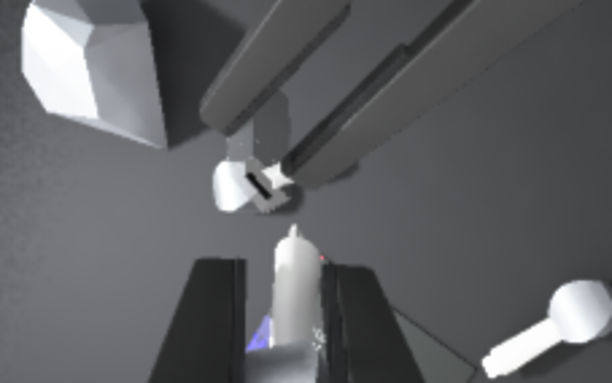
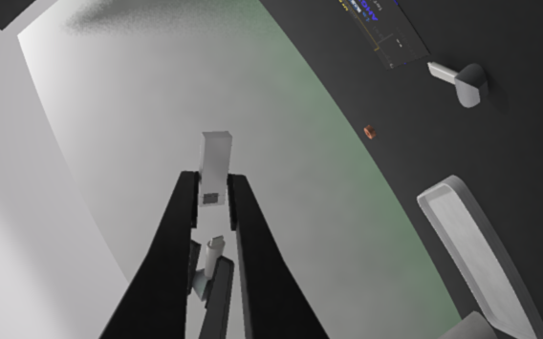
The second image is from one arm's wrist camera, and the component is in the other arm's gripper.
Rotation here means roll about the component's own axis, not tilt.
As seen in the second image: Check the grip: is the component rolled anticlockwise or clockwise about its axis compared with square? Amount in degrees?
Clockwise, 26°
